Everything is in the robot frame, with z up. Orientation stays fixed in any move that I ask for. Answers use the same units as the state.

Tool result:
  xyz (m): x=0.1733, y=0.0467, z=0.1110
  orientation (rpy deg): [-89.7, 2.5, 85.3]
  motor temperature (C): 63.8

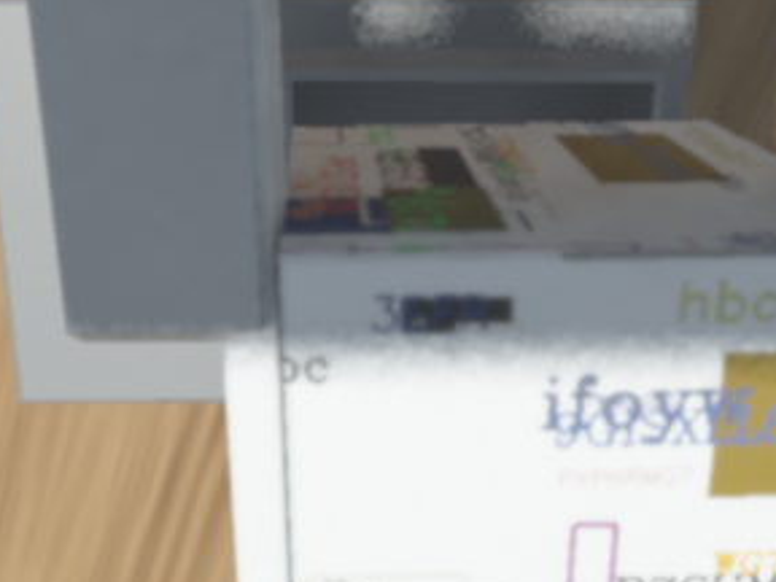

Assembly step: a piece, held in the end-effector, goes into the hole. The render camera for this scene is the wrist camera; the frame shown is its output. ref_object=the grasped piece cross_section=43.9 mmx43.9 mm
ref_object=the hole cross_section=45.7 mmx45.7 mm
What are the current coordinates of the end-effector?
x=0.1733, y=0.0467, z=0.1110
